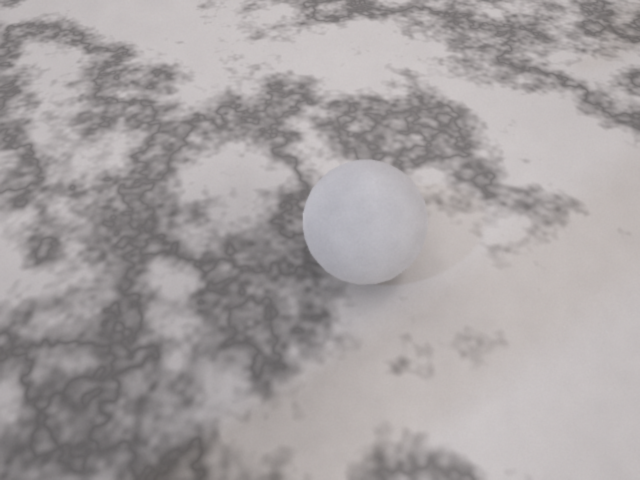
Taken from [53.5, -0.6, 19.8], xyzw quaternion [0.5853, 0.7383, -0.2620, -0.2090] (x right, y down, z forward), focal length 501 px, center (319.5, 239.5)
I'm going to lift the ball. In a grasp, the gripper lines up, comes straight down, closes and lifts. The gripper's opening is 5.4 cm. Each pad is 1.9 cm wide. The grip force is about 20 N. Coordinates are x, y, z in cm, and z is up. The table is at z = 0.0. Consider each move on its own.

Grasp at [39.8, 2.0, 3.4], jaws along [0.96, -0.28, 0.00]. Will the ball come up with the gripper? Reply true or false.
false

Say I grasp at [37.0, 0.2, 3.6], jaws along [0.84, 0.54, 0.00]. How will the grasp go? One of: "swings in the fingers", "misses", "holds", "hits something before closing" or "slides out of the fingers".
slides out of the fingers
